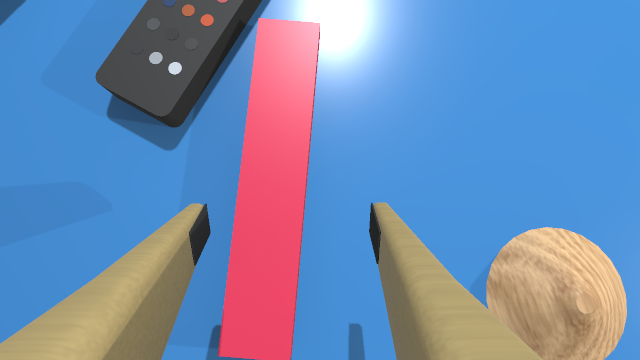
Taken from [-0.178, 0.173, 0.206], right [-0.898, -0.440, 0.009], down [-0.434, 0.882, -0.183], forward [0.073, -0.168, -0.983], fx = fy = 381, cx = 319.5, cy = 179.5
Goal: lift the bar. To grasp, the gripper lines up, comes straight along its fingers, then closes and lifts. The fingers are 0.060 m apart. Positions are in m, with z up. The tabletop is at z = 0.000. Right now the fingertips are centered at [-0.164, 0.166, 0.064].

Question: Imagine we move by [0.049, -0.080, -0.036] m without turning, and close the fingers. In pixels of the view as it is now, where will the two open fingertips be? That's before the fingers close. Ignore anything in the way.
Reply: [220, 40] and [338, 40]

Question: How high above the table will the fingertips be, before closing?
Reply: 0.028 m

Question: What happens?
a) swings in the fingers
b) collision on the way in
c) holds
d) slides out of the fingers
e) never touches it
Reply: e

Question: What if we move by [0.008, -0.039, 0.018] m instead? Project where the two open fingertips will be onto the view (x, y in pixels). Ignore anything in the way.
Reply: [230, 103] and [403, 103]

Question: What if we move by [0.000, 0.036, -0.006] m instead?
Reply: [165, 307] and [327, 306]
